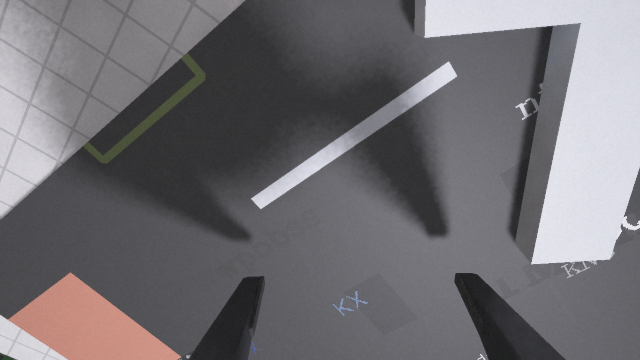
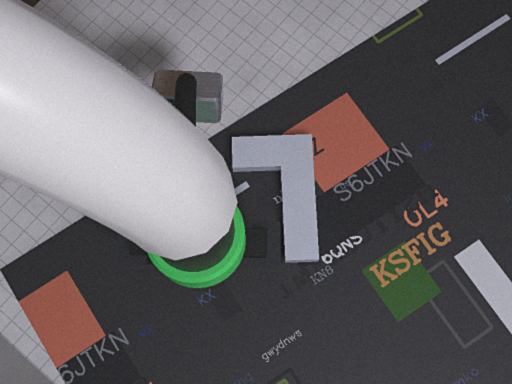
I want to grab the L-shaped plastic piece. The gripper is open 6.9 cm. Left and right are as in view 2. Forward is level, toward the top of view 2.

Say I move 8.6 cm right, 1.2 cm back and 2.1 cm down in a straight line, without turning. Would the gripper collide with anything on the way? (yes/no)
yes
